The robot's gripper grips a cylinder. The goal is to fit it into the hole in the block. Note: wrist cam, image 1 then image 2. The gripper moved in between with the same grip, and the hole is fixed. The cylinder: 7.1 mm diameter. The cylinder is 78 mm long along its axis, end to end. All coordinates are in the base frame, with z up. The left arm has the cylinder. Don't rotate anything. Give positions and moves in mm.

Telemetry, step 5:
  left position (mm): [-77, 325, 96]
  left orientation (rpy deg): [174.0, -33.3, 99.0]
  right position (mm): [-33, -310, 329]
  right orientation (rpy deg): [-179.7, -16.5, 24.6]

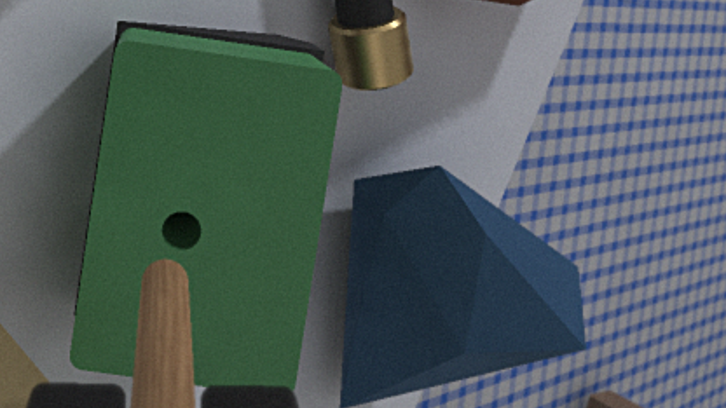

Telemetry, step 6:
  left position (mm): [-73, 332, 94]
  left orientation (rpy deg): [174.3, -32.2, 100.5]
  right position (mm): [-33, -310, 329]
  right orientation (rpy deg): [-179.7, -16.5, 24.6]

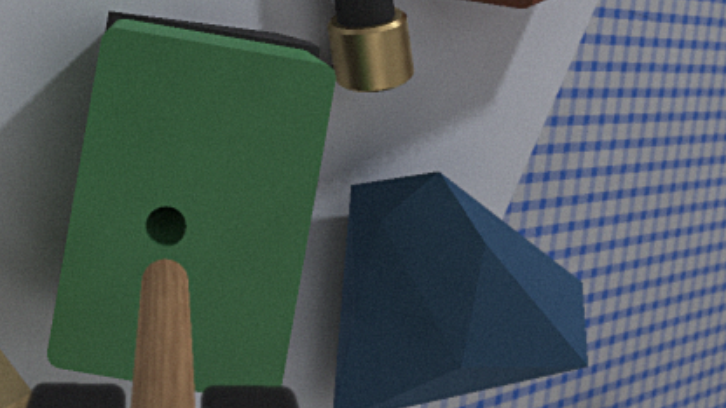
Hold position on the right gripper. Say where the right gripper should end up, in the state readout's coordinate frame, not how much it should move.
[-33, -310, 329]
